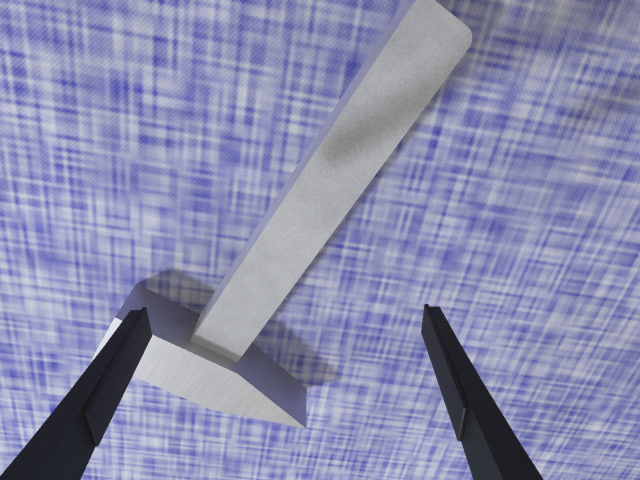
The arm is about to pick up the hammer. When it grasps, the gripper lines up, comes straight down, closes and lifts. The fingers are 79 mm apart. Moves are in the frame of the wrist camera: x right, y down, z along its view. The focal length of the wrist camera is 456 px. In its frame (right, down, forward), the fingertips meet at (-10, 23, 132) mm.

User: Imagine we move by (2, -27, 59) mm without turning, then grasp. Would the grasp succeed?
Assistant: No.
